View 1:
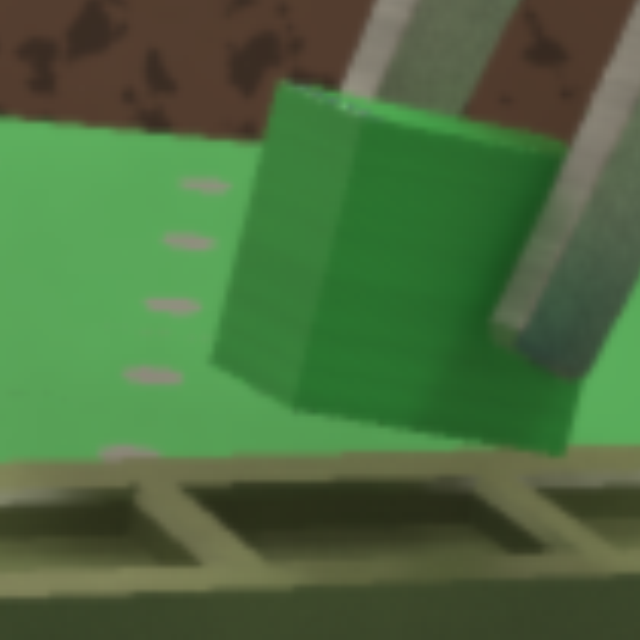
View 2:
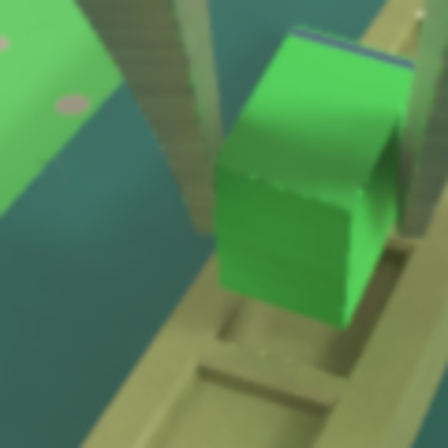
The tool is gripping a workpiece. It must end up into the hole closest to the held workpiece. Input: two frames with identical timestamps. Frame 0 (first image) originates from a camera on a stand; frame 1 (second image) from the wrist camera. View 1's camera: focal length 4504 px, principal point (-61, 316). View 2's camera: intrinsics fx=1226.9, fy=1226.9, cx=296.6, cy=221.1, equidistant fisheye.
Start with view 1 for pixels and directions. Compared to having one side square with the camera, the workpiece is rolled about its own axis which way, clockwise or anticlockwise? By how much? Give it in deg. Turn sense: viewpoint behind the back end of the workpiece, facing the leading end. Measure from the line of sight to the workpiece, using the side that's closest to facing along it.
27 degrees anticlockwise
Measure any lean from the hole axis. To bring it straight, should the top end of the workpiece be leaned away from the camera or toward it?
Lean it 8 degrees toward the camera.
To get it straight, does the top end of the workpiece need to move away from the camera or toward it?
Toward
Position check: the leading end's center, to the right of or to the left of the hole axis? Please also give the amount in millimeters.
0 mm
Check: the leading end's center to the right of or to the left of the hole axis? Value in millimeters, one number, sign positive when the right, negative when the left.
0
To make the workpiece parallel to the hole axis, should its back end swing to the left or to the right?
Left
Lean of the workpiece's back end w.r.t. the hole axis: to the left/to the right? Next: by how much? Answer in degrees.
8 degrees right
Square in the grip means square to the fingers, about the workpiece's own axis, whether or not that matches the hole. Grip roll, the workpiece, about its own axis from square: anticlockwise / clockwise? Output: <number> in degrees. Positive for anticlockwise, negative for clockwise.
-21
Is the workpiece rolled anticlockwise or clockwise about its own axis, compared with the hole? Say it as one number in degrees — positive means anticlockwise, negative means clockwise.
0
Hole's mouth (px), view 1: (376, 517)
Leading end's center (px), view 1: (385, 410)
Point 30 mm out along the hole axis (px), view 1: (408, 221)
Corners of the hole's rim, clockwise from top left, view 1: (189, 487), (473, 479), (568, 548), (273, 558)
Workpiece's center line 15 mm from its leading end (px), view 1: (422, 261)
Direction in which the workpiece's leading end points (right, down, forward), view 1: [-0.23, 0.96, 0.14]
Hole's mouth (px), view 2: (315, 288)
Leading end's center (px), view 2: (317, 236)
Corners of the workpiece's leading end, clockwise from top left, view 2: (293, 151), (409, 188), (344, 330), (219, 287)
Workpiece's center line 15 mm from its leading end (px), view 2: (319, 174)
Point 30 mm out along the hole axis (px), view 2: (319, 139)
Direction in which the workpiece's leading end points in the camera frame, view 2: [-0.01, 0.62, 0.79]
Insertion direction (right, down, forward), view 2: [-0.01, 0.76, 0.65]
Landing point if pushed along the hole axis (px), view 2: (316, 287)
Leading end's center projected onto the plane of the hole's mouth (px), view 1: (373, 517)
